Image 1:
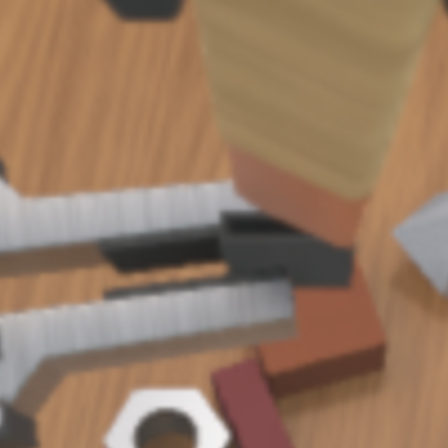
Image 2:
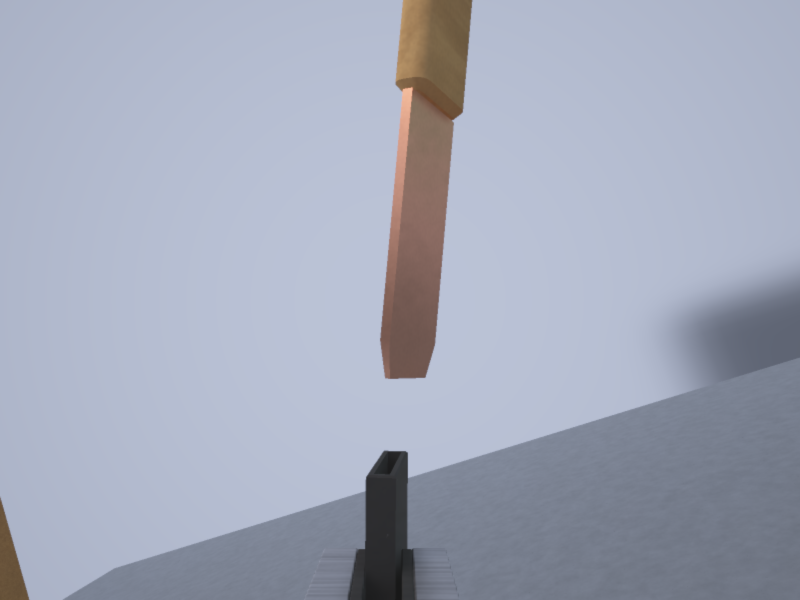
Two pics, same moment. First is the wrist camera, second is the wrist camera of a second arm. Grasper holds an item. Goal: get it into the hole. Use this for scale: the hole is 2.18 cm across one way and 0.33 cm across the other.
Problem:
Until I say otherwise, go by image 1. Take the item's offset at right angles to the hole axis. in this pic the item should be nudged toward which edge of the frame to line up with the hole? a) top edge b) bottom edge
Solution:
a
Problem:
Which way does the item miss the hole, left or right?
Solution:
right
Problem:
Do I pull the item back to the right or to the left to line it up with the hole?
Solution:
left
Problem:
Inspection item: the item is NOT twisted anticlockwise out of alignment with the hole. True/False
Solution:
True
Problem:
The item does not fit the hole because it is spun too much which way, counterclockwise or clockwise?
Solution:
clockwise
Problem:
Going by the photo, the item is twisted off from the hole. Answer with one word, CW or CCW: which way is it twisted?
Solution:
CW
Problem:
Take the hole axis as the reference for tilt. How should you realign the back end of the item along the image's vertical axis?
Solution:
Tilt it up
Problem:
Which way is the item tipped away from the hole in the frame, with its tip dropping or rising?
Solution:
rising
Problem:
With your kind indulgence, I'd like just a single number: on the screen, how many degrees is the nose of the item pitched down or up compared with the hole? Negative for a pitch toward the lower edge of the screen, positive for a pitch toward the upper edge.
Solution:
+5°
